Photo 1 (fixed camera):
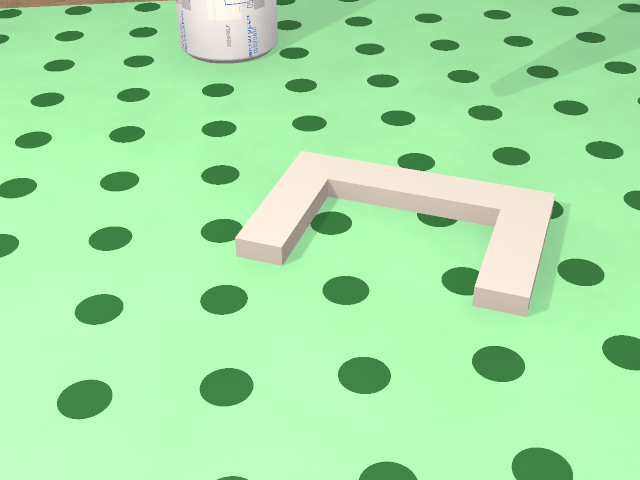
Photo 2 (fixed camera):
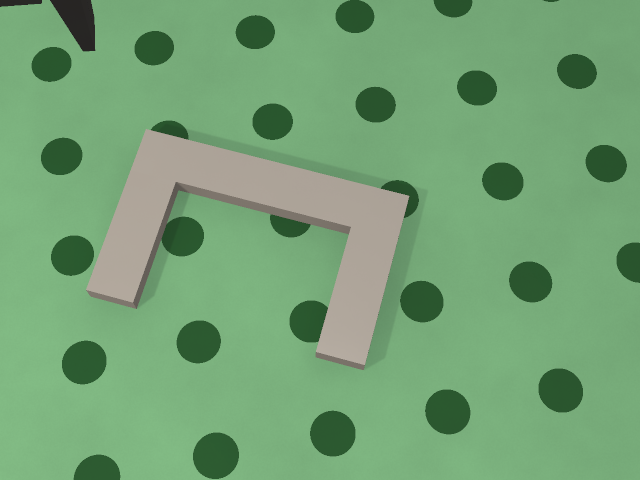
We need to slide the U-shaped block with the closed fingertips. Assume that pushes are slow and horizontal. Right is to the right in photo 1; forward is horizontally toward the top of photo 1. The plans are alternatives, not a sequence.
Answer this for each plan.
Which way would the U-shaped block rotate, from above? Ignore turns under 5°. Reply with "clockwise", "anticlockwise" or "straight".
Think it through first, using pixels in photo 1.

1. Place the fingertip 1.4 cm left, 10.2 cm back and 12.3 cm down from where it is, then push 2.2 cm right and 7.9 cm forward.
Center of mass: (406, 212)
Path: (256, 285) to (307, 194)
Looking along the push, its line passes 5.5 cm left of the center of mass.
Pushing on the left turns it clockwise.
Answer: clockwise

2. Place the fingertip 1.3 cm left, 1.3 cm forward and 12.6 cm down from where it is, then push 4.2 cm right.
Center of mass: (406, 212)
Path: (269, 166) to (342, 165)
Looking along the push, its line passes 5.3 cm left of the center of mass.
Pushing on the left turns it clockwise.
Answer: clockwise

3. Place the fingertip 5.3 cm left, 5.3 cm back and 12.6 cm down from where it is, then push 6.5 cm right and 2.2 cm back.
Center of mass: (406, 212)
Path: (185, 231) to (312, 256)
Looking along the push, its line passes 5.0 cm right of the center of mass.
Pushing on the right turns it counterclockwise.
Answer: anticlockwise
